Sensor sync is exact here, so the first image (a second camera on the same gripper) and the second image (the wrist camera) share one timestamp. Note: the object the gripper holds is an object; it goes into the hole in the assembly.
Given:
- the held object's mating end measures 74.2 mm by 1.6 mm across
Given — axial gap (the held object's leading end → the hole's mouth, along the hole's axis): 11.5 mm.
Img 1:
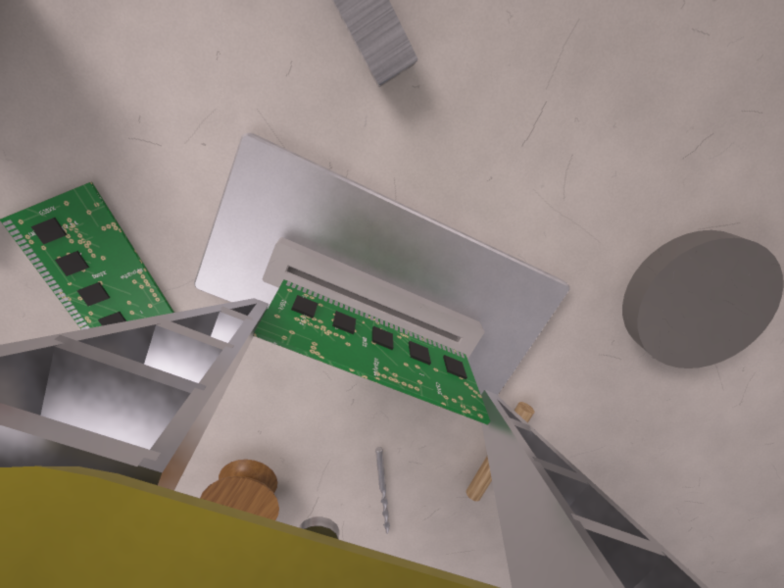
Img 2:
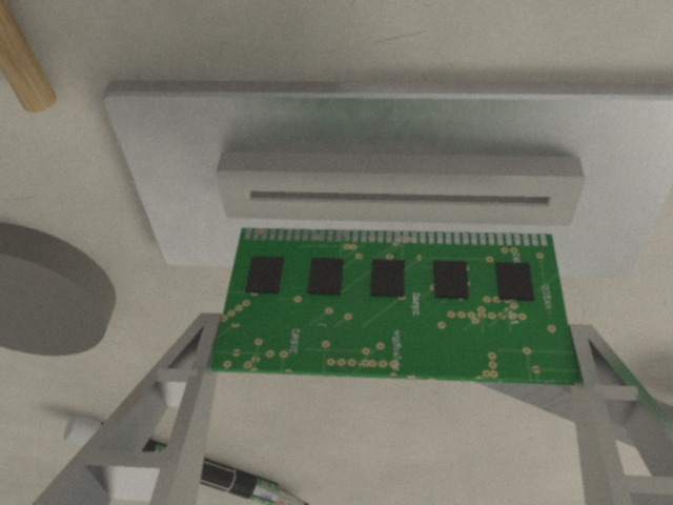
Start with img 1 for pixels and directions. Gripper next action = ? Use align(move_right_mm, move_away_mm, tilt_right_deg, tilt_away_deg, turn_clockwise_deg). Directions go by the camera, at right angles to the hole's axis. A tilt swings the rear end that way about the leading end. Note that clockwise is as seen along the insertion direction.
align(-0.1, -0.2, 0, 0, 0)
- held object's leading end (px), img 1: [378, 319]
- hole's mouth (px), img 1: [377, 306]
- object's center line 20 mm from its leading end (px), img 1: [378, 347]
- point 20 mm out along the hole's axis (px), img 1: [377, 330]
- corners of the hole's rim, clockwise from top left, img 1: [290, 267], [459, 337], [456, 342], [288, 272]
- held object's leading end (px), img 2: [393, 232]
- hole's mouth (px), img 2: [395, 198]
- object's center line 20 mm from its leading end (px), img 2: [392, 299]
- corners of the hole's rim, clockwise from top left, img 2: [251, 192], [545, 198], [543, 205], [252, 199]
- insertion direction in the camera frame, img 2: [0.08, -0.76, 0.64]
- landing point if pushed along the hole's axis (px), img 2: [394, 198]
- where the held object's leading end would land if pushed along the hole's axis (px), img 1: [377, 306]
